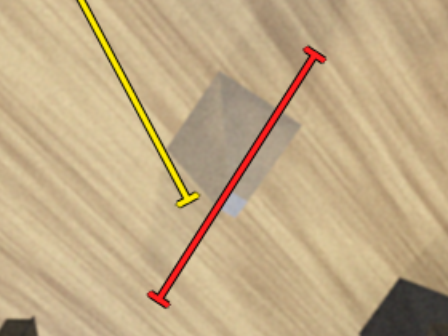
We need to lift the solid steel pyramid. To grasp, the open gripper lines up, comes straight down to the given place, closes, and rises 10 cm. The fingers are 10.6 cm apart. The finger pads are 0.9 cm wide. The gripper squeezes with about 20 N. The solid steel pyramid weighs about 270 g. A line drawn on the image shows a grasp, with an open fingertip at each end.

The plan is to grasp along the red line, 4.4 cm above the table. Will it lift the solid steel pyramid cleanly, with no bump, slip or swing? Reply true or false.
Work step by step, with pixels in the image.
Open fingertips: [158, 299] and [314, 54]
Way in: clear.
The fingers overlap it by 1.0 cm from their tips.
Width at the pads: 1.3 cm
Once gripped, the pads press on it about 15° from head-on.
Weight: about 270 g
Center of mass: [233, 154], 0.2 cm horizontally from the middle of where it's gripped
The pads can hold that.
Answer: true
